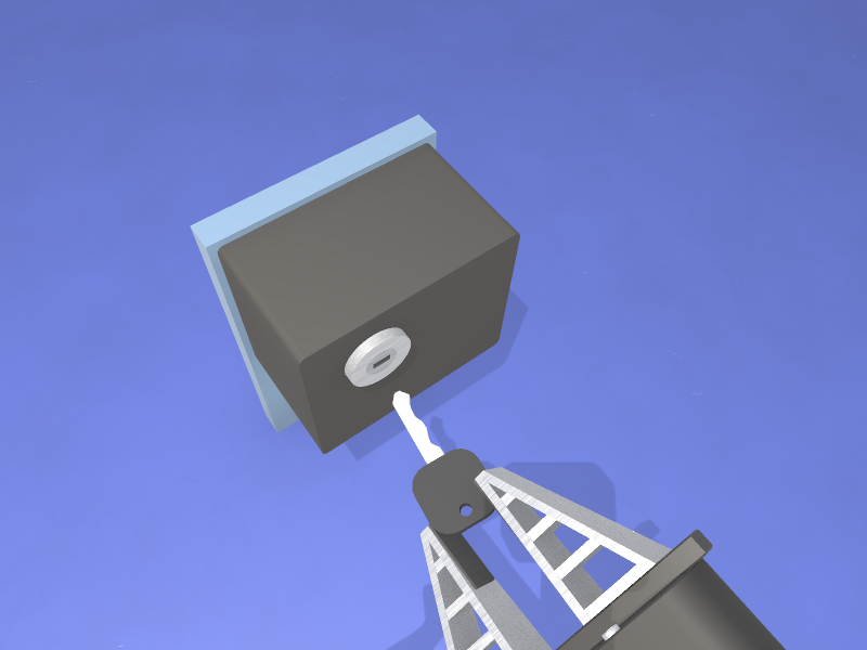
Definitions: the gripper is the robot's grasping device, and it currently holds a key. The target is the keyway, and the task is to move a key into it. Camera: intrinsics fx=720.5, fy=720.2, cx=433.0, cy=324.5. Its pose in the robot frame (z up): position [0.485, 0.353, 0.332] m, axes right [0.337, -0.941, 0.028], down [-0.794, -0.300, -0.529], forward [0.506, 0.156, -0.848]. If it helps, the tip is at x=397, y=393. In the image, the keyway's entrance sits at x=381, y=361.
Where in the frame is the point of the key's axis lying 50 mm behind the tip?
x=472, y=522
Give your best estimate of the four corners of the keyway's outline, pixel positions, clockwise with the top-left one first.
x=372, y=364, x=389, y=354, x=390, y=358, x=373, y=369
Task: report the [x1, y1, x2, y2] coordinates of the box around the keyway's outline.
[372, 354, 390, 369]
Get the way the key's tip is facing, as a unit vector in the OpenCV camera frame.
[-0.48, -0.74, 0.46]
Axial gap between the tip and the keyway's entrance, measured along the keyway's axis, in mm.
9 mm
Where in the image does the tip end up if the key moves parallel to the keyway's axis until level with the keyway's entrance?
x=382, y=375
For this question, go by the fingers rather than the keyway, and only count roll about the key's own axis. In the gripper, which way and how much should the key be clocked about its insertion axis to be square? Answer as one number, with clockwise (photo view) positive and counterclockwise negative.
-31°
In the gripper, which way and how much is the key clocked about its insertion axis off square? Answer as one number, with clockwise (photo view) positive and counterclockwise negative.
31°
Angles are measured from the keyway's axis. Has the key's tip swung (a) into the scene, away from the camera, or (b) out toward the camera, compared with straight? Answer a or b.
a
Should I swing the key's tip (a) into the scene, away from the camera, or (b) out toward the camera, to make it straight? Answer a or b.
b
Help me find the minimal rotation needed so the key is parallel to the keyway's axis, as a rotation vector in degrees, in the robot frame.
[1, 0, 8]
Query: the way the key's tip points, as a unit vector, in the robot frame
[0.66, 0.75, -0.02]
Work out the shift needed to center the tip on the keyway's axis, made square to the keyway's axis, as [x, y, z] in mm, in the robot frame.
[-0.1, 0.1, 9.6]
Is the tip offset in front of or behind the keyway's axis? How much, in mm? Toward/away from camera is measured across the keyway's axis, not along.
Behind, 9 mm
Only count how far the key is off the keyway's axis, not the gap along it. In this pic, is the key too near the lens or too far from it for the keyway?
Too far
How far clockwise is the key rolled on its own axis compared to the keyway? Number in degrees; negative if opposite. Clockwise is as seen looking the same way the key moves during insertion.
-9
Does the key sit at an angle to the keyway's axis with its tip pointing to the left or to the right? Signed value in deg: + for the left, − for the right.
-7
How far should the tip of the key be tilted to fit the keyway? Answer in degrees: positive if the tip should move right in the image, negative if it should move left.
-7°
